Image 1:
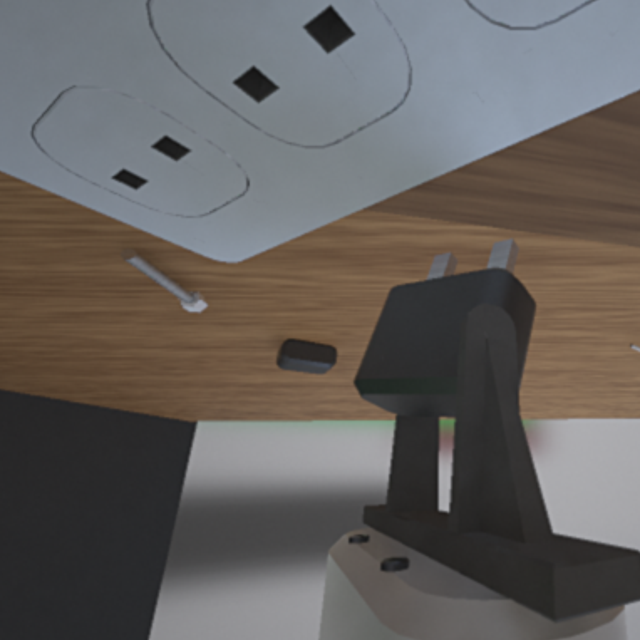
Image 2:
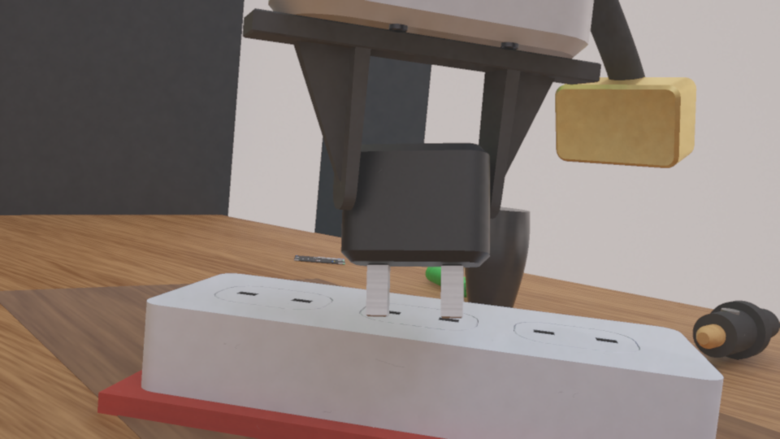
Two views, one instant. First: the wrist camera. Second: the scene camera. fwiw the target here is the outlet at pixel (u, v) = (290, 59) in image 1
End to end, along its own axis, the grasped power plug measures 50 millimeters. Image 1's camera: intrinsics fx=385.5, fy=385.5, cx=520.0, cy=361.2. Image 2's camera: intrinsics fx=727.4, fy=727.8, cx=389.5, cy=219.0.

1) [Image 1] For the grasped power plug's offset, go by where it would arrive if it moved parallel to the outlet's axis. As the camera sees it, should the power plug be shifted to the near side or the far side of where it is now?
the near side
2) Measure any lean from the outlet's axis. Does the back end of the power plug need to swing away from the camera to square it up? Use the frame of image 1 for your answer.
Yes
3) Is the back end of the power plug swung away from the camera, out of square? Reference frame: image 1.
No
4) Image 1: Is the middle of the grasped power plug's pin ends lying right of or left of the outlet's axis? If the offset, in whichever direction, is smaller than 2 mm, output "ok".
Right
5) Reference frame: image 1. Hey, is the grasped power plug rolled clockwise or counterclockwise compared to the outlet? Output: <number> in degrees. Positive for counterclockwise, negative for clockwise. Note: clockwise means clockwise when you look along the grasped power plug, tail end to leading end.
0
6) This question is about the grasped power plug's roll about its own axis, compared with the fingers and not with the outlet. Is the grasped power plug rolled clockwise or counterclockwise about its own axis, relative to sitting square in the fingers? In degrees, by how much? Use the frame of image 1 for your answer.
31 deg clockwise
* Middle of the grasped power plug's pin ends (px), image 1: x=475, y=250
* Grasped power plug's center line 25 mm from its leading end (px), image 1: x=454, y=320
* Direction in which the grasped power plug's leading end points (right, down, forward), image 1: [0.18, -0.89, 0.42]
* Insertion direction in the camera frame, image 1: [-0.01, -0.96, 0.28]
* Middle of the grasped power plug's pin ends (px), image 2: x=414, y=317
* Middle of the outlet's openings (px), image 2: x=419, y=316
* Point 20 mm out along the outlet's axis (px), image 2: x=424, y=262
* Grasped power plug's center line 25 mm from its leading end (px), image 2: x=416, y=232
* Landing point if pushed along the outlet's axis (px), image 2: x=410, y=356
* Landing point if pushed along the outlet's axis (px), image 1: x=476, y=218
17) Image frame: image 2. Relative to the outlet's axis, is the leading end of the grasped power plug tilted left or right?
Right
